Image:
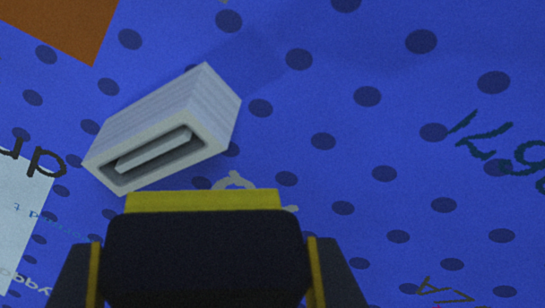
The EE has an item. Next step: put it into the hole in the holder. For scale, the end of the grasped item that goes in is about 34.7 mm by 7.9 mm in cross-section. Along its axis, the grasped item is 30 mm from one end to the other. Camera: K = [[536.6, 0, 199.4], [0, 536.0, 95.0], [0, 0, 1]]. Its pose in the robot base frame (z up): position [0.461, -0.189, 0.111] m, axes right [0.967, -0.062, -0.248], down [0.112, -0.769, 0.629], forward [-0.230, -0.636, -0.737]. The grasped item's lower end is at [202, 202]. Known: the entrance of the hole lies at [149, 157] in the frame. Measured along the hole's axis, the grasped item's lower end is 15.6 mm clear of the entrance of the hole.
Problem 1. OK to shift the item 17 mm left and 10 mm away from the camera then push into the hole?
No. Tilt the item's tail end 11 degrees left and 17 degrees away from the camera, pivoting on its leading end. Turn it 39 degrees counterclockwise, as seen from its tail end. Then make that move, and push it straight in.
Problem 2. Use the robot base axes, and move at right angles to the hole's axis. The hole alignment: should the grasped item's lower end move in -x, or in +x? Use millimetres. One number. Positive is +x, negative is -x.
-19
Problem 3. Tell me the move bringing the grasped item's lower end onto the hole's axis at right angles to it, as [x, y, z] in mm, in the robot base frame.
[-19.0, -4.5, 0.0]
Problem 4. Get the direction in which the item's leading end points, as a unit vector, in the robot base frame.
[-0.27, -0.20, -0.94]
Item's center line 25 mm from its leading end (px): [204, 286]
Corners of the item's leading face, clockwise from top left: [126, 191], [278, 187], [276, 214], [129, 217]
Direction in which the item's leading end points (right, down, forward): [-0.01, -0.47, 0.89]
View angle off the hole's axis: 51 degrees
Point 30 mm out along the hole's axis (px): [106, 251]
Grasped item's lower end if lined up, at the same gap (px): [128, 202]
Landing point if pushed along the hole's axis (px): [217, 155]
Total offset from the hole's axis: 20 mm
